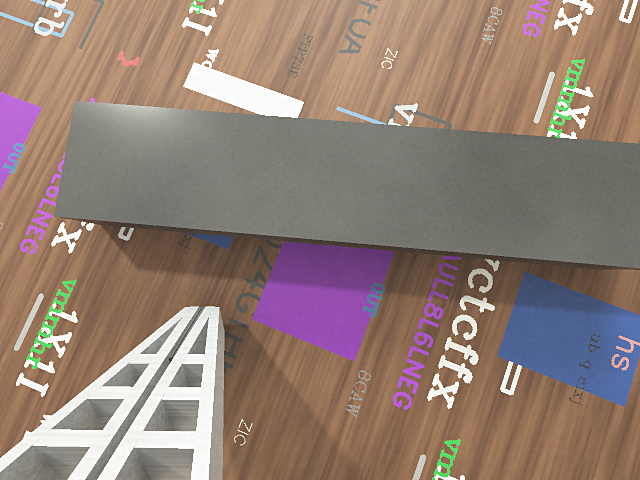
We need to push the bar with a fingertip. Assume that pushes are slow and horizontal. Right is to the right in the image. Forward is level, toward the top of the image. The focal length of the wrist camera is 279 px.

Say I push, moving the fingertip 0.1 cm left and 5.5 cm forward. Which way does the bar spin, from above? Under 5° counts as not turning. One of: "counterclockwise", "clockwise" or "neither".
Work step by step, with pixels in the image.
The push goes from (205, 319) to (207, 174).
In the image, it goes mostly up.
The center of mass is at (349, 189).
The push's line passes left of the center of mass.
Pushing up, left of the center of mass, turns it clockwise.
Answer: clockwise
